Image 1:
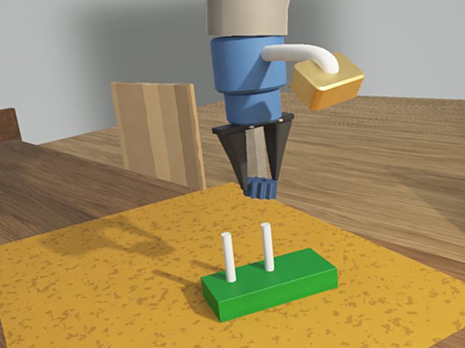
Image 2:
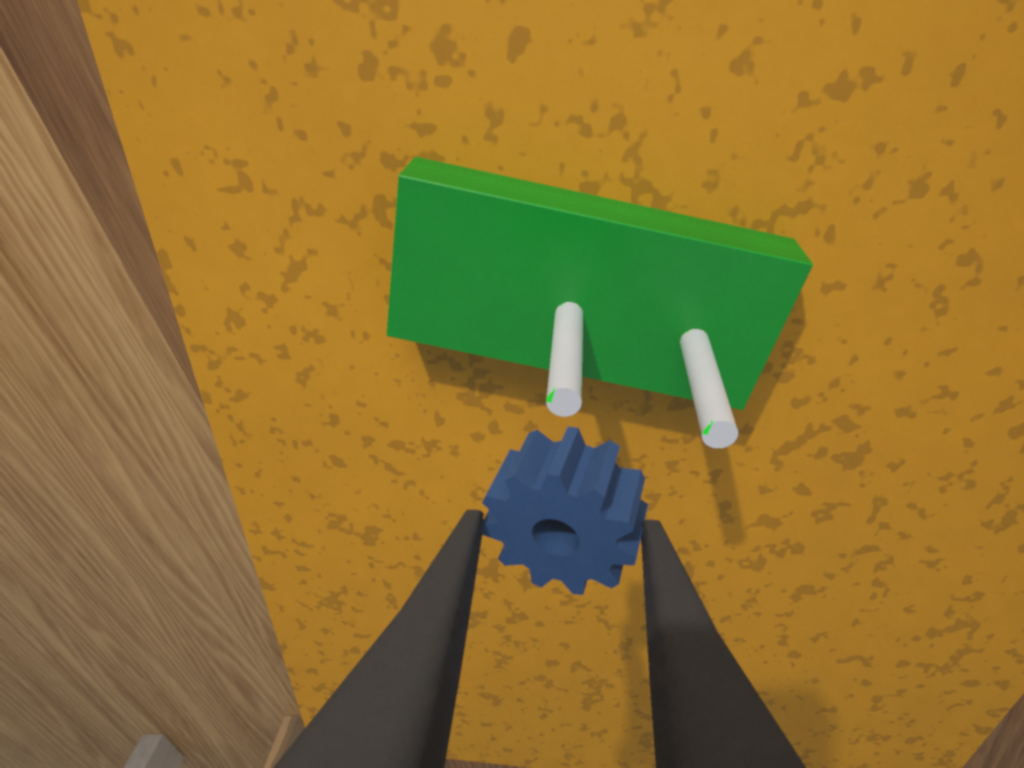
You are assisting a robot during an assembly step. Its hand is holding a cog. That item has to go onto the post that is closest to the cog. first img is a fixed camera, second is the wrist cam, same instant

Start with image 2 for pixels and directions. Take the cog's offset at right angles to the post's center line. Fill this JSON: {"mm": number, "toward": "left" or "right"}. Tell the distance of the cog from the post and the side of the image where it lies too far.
{"mm": 3.6, "toward": "right"}
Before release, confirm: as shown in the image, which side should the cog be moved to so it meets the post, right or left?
Left
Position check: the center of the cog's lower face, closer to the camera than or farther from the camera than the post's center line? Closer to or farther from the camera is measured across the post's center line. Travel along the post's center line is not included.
Farther
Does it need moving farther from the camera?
No.
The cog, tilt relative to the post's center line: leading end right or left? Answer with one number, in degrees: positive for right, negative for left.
13
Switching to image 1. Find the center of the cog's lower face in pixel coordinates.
(259, 195)
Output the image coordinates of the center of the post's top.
(265, 224)
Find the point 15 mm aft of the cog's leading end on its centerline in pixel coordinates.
(261, 181)
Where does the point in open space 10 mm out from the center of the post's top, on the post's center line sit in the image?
(264, 215)
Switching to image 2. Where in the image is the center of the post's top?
(563, 402)
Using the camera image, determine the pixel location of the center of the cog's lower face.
(573, 487)
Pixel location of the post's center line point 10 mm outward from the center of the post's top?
(562, 423)
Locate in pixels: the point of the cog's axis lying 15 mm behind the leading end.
(557, 531)
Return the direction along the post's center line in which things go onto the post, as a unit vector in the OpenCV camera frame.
[0.09, -0.55, 0.83]
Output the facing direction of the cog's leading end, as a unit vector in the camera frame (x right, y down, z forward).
[0.30, -0.52, 0.80]
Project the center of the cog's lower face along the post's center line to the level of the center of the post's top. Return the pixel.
(576, 405)
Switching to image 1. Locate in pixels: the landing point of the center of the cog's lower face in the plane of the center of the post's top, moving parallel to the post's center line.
(262, 225)
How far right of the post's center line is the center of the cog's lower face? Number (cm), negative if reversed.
-0.35
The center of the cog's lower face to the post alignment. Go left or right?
Right
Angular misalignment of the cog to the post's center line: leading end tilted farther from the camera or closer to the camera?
Closer
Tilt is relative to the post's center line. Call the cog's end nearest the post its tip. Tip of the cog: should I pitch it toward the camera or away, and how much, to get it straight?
Away, 7°
